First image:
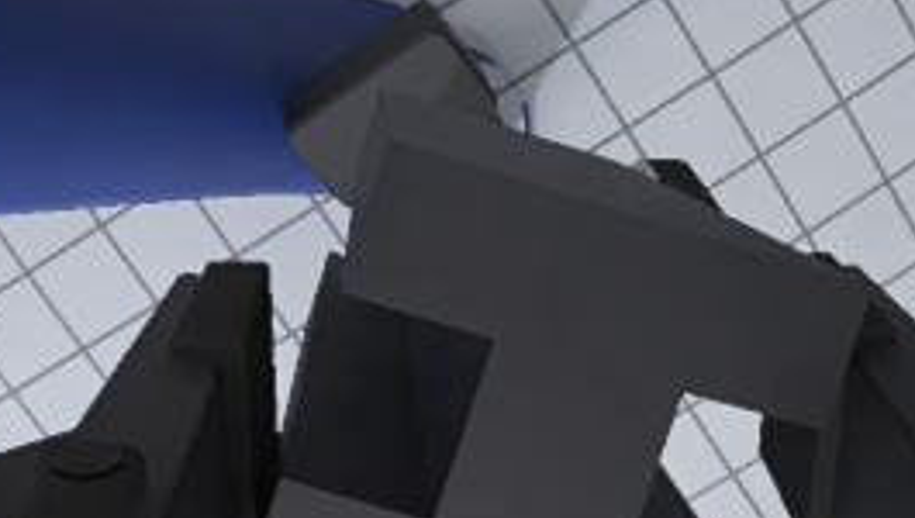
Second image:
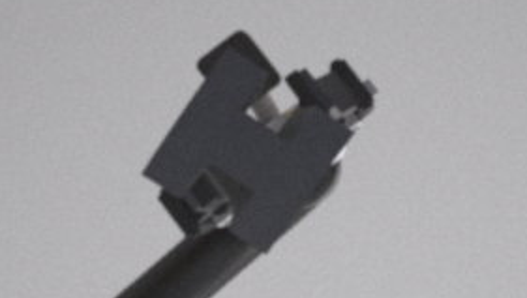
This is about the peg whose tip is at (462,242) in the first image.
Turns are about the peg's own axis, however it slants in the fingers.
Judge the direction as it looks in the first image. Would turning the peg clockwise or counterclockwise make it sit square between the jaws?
counterclockwise
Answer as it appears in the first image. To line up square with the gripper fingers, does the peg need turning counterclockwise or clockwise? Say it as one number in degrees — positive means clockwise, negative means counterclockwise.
-18.1
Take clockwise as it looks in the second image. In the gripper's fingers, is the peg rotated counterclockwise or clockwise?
counterclockwise
